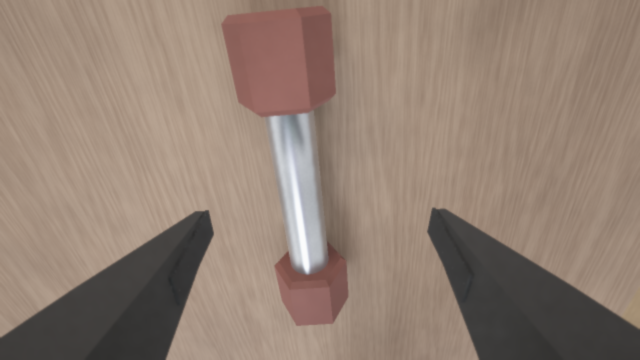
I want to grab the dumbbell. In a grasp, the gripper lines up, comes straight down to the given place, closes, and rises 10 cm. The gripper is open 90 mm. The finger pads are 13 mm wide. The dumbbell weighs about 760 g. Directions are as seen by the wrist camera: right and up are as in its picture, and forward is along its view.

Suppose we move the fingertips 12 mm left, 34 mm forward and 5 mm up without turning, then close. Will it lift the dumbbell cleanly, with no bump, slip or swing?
No

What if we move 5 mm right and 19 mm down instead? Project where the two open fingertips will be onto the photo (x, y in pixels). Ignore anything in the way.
(225, 267) and (442, 265)

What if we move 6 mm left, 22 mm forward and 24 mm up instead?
(214, 166) and (400, 164)

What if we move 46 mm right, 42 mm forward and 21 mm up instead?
(322, 173) and (485, 172)

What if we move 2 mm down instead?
(212, 225) and (429, 223)

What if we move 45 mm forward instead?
(239, 211) and (400, 209)

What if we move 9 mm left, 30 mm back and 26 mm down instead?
(148, 317) and (433, 314)

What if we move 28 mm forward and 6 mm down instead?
(230, 226) and (409, 224)

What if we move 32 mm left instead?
(134, 221) and (351, 219)
